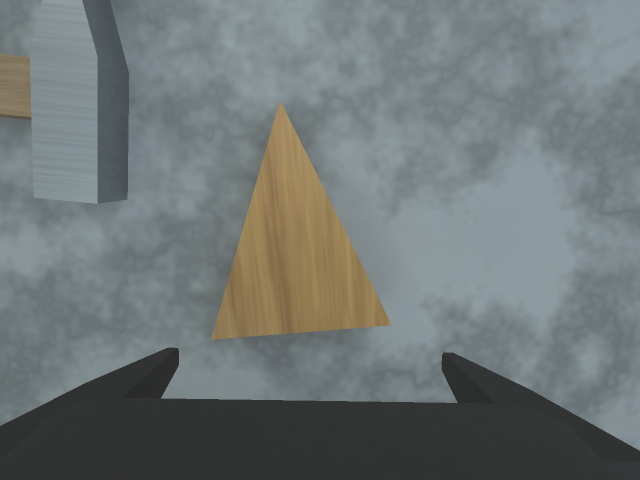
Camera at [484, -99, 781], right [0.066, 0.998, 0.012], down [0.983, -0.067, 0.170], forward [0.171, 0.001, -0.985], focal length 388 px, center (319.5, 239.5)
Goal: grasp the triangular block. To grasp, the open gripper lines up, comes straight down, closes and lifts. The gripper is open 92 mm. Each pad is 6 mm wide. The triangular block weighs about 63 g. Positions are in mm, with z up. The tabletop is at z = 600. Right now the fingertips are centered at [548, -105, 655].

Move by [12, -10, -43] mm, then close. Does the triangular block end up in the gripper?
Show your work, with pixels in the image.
Open fingertips: [194, 338] and [391, 342]
Their height above the table: 12 mm
Way in: clear.
Between the pads: nothing. They close 5 mm to the side of it.
Answer: No.
